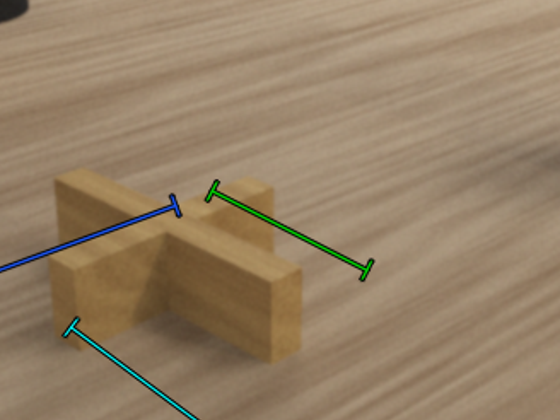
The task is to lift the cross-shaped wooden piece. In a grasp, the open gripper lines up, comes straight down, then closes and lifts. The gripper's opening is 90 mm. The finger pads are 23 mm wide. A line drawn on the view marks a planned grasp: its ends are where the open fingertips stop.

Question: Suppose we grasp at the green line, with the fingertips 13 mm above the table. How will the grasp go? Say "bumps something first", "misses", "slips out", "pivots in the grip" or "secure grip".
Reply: secure grip
